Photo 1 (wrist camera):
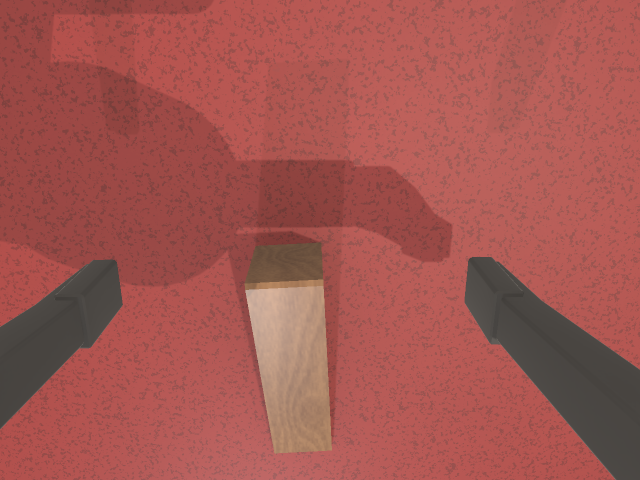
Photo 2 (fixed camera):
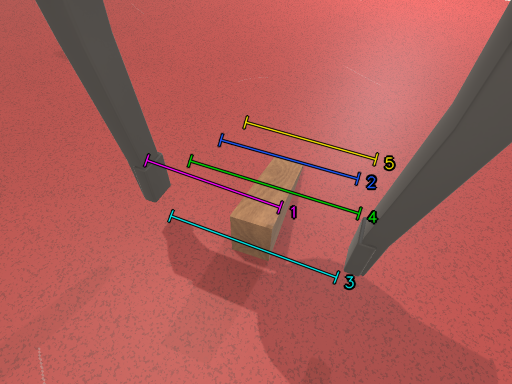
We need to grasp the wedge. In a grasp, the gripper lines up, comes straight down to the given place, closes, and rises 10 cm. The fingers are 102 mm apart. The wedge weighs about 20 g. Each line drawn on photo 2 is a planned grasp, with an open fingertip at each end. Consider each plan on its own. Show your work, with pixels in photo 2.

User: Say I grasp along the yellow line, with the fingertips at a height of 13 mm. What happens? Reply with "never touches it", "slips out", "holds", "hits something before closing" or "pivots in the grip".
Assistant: Open fingertips: [245, 122] and [375, 159]
Way in: clear.
Between the pads: nothing. They close 38 mm to the side of it.
Answer: never touches it

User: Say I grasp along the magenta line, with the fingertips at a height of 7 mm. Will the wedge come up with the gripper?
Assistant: Open fingertips: [146, 160] and [280, 207]
Way in: a finger hits the wedge at [285, 201].
Answer: No
